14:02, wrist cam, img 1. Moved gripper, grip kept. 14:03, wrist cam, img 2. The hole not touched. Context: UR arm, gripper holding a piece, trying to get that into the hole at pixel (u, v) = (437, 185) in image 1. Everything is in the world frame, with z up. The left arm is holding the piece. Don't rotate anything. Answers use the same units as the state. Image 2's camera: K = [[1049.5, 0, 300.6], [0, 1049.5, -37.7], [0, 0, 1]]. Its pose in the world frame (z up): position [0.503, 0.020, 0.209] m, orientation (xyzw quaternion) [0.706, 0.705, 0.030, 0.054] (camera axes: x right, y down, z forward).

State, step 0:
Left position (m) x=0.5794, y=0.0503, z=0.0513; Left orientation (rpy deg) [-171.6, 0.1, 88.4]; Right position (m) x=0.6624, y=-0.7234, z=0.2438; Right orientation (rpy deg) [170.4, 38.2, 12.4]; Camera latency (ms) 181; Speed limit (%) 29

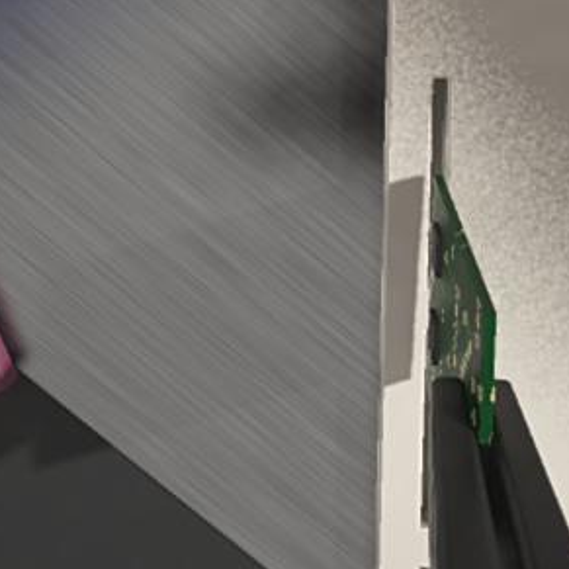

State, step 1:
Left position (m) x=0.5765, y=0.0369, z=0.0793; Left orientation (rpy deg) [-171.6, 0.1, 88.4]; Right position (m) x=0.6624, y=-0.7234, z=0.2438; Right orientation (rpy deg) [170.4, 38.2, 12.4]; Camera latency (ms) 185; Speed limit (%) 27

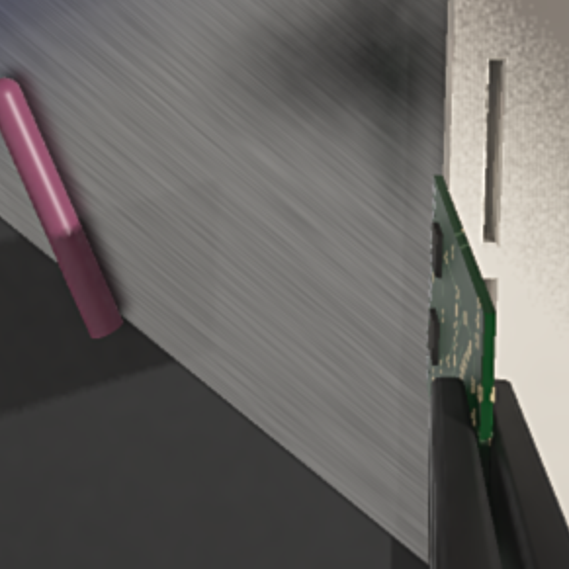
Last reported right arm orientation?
[170.4, 38.2, 12.4]

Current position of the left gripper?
x=0.5765, y=0.0369, z=0.0793

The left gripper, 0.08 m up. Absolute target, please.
x=0.5765, y=0.0369, z=0.1593
